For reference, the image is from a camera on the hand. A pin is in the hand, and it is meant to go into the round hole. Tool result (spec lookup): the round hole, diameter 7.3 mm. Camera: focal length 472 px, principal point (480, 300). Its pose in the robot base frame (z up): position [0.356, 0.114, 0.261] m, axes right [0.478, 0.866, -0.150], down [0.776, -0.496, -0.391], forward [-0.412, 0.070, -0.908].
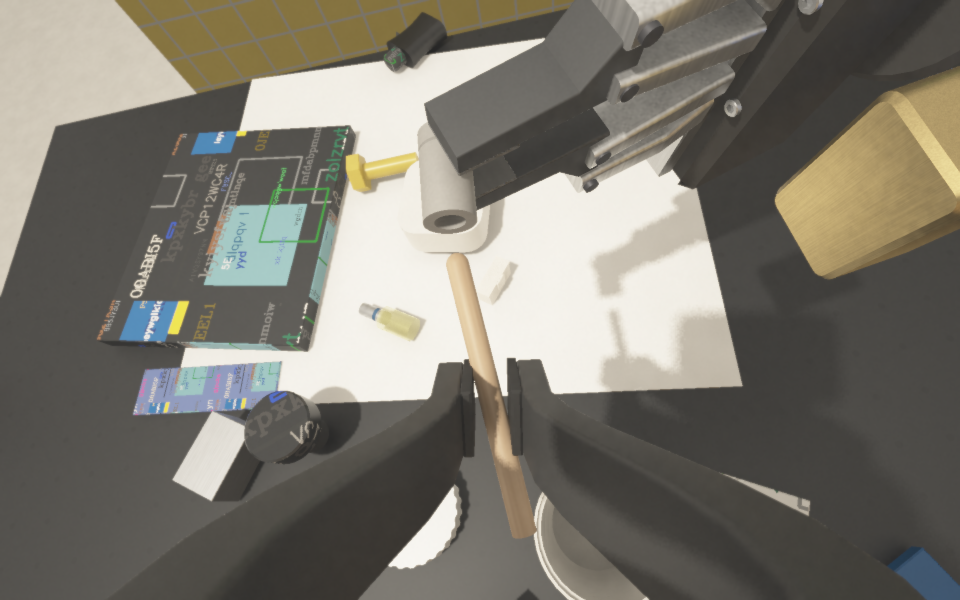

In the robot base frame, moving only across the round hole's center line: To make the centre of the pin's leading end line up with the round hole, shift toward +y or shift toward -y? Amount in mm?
0 mm

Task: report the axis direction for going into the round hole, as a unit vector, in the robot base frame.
[-0.90, 0.41, 0.13]

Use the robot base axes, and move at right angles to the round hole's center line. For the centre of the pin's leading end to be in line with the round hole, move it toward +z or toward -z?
+z

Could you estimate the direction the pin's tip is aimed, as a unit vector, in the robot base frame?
[-0.92, 0.28, 0.28]

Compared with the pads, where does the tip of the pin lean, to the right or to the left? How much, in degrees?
Left, 12.1°

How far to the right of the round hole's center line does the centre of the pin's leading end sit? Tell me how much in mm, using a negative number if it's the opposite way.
0

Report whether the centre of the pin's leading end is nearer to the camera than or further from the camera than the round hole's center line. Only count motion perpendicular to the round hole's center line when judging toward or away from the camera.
Further

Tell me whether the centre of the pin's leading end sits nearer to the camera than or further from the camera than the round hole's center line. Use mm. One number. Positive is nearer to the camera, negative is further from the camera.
-2

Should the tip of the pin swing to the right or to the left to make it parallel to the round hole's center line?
Right

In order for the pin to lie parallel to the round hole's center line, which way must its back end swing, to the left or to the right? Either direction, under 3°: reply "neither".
Left

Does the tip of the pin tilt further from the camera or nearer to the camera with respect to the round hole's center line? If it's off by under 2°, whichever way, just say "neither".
Nearer

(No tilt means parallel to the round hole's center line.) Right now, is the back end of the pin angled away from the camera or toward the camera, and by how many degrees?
Away from the camera, 7.5 degrees

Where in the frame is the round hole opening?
(450, 222)

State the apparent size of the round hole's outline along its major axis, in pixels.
32 px

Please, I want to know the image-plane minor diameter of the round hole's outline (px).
14 px

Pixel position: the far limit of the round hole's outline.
(450, 229)

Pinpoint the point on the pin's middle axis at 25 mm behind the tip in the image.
(481, 361)

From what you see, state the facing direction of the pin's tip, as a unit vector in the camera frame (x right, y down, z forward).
[-0.24, -0.96, 0.14]

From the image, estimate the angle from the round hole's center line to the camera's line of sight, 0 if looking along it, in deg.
64.1°

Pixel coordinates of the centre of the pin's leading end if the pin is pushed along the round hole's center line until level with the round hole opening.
(452, 225)

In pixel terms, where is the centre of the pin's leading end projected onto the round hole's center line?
(452, 250)

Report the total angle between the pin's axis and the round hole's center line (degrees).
11.8°
